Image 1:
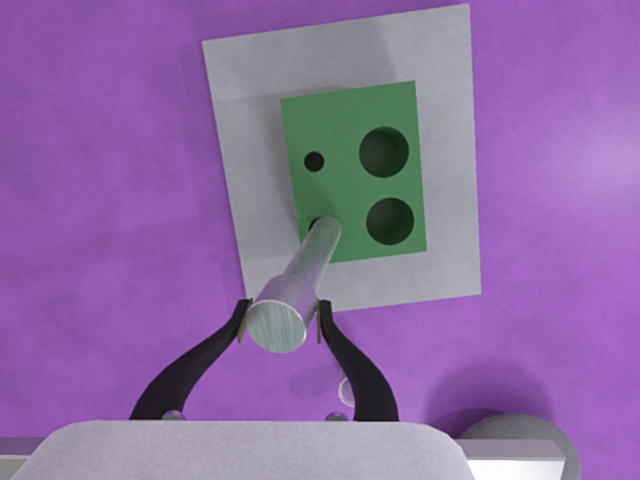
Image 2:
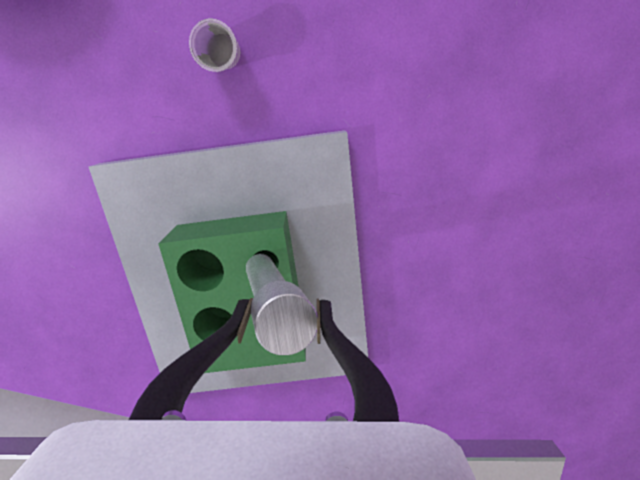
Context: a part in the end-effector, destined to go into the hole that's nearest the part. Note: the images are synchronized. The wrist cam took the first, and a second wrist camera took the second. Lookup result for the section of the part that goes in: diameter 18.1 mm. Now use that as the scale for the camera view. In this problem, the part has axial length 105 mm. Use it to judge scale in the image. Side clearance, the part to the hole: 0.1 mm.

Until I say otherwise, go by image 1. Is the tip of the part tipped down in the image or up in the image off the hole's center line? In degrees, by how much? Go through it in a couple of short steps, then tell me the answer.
Tip at [327, 229]
50 mm back along its center line: [308, 264]
If it were straight, that would be at [330, 245]
The difference has a component of 19.7 px down in the image
At about 1.9 px/mm, that's 19.7 / 1.9 = 10.4 mm
Its rear end leans asin(10.4 / 50) = 12° that way, so its tip points up in the image
Final answer: Up, 12°

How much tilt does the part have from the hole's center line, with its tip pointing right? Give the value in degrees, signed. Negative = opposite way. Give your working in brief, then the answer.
Tip at [327, 229]
50 mm back along its center line: [308, 264]
If it were straight, that would be at [330, 245]
The difference has a component of 22.0 px left
At about 1.95 px/mm, that's 22.0 / 1.95 = 11.3 mm
Its rear end leans asin(11.3 / 50) = 13° that way, so its tip points right
Final answer: +13

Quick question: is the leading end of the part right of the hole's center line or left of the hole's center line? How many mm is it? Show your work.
Tip at [327, 229], hole at [322, 230]
Gap along the axis ≈ 4.6 mm
Pushed straight in, it lands at [327, 228]
Its miss has a component of 4.7 px right
Scale that way ≈ 1.54 px/mm
Offset = 4.7 / 1.54 = 3.1 mm
Final answer: Right, 3.1 mm
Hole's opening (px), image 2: [265, 262]
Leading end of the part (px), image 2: [259, 267]
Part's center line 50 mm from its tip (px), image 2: [269, 287]
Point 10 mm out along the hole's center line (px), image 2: [263, 269]
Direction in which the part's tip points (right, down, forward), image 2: [-0.24, -0.16, 0.96]
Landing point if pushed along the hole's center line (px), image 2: [260, 264]

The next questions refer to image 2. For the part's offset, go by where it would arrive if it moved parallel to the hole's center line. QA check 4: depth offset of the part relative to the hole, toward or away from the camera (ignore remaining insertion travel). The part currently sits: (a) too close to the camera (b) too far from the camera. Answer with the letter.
b

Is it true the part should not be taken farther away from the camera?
Yes
